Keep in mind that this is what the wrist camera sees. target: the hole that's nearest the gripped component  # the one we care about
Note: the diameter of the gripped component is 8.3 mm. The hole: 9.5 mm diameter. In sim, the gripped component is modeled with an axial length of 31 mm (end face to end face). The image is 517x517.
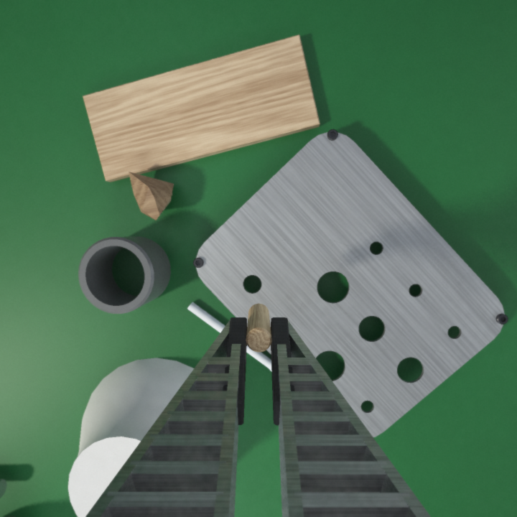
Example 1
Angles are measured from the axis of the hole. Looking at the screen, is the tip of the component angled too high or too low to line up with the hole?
Too high
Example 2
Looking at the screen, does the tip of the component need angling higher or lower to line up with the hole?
Lower
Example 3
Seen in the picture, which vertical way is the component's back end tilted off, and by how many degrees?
Down, 4°
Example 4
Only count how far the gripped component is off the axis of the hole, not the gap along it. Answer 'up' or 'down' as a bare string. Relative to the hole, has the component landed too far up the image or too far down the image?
down
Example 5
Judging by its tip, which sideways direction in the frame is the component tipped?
Left
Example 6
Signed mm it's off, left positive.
-5.5 mm
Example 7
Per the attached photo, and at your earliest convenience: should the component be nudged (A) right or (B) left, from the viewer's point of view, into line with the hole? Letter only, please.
B
